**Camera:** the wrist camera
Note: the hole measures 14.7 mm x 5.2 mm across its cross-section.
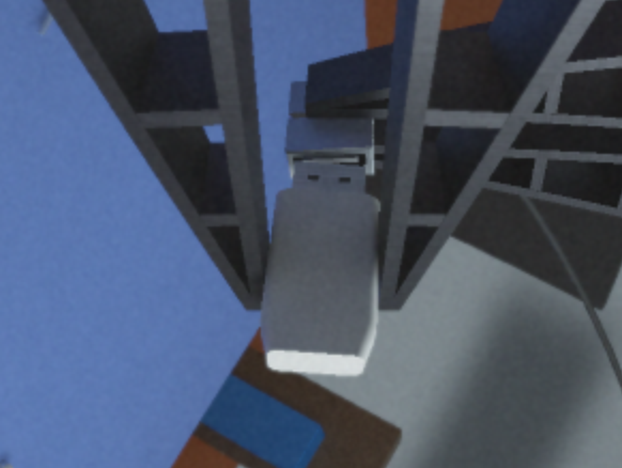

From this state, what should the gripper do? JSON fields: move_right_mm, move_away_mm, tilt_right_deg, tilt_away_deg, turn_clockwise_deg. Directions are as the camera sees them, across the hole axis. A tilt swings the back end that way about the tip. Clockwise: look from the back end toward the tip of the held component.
{"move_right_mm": 0.1, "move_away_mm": -0.1, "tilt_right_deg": 2, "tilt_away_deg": 0, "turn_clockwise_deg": -9}

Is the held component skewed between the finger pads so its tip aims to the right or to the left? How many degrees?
3° right
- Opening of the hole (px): [330, 163]
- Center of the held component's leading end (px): [329, 170]
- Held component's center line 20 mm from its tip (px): [323, 250]
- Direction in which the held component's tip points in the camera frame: [0.05, -0.86, 0.51]
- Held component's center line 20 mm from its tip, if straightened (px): [327, 250]
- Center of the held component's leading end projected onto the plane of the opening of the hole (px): [329, 164]
